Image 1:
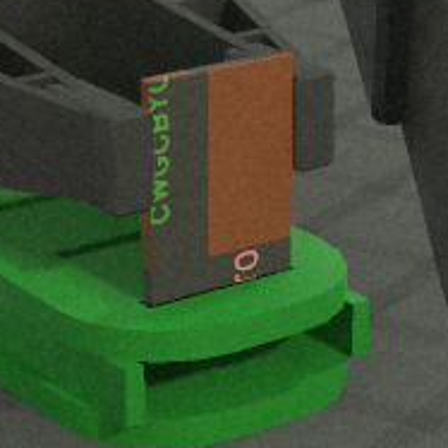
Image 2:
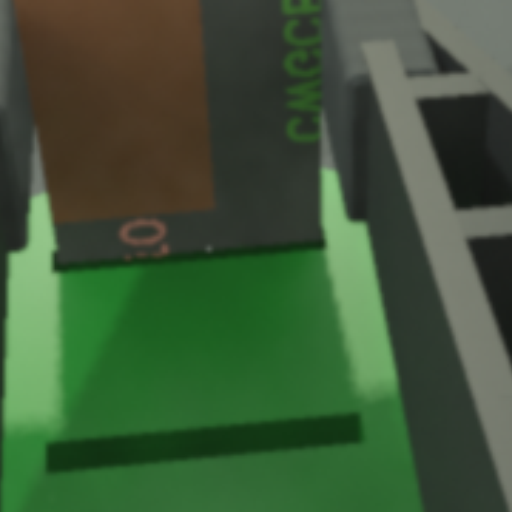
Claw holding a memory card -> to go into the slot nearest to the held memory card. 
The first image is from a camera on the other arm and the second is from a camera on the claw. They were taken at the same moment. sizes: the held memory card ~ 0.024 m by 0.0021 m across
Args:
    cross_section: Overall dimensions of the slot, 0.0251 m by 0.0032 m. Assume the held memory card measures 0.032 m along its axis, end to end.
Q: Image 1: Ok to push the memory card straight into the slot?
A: Yes. It's lined up and straight, so push it straight in.
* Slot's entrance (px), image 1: (217, 284)
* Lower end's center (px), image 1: (218, 284)
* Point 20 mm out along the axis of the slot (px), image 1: (217, 149)
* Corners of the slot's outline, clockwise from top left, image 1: (137, 301), (282, 261), (295, 268), (150, 308)
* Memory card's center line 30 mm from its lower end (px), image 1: (217, 79)
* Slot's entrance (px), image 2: (189, 249)
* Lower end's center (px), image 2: (190, 245)
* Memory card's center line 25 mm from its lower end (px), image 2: (170, 14)
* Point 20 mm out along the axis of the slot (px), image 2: (174, 70)
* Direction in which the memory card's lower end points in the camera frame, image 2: [0.03, 0.78, 0.62]
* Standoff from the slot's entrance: 0 mm
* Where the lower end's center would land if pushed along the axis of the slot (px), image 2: (190, 246)
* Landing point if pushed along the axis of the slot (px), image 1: (218, 285)
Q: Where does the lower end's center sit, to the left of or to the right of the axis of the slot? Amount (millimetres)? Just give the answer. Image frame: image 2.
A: 0 mm
